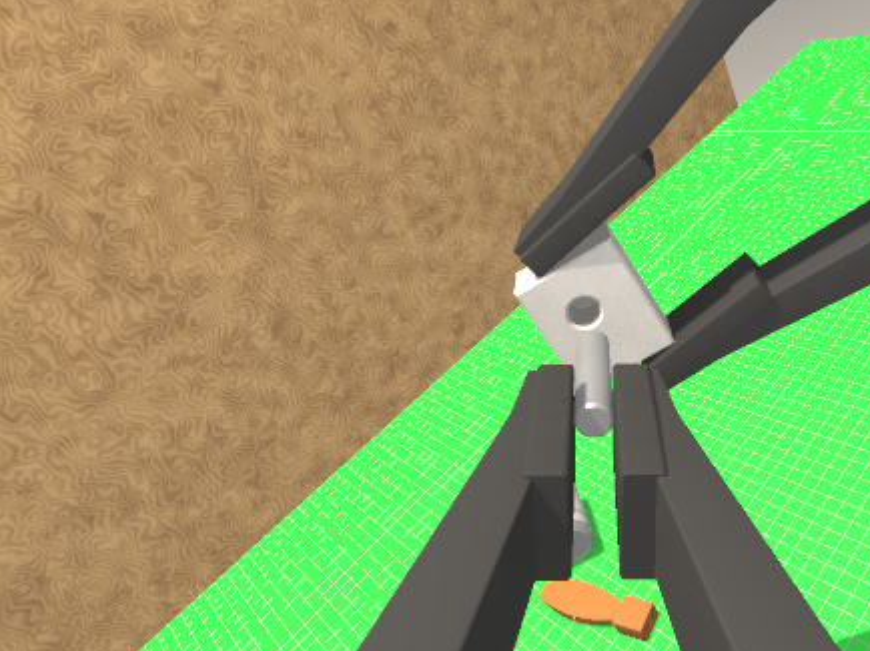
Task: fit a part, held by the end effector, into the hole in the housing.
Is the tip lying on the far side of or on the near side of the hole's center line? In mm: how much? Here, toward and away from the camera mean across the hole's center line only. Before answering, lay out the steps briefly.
Tip at [592, 343], hole at [584, 312]
Gap along the axis ≈ 8.8 mm
Pushed straight in, it lands at [591, 328]
Its miss has a component of 16.0 px to the far side
Scale that way ≈ 3.51 px/mm
Offset = 16.0 / 3.51 = 4.6 mm
Answer: 4.6 mm to the far side
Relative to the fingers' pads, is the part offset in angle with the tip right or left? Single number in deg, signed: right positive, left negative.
0
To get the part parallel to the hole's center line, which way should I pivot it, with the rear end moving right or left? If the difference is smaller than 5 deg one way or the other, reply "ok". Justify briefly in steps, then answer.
Tip at [592, 343]
30 mm back along its center line: [593, 401]
If it were straight, that would be at [600, 406]
The difference has a component of 6.1 px left
At about 4.75 px/mm, that's 6.1 / 4.75 = 1.3 mm
Its rear end leans asin(1.3 / 30) = 2° that way, so its tip points right
Answer: ok
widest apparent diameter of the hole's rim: 32 px
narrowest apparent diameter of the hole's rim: 29 px
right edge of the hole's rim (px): [600, 311]
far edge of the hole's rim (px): [585, 327]
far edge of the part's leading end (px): [594, 355]
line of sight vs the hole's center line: 24 deg
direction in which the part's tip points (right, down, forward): [0.00, -0.31, 0.95]
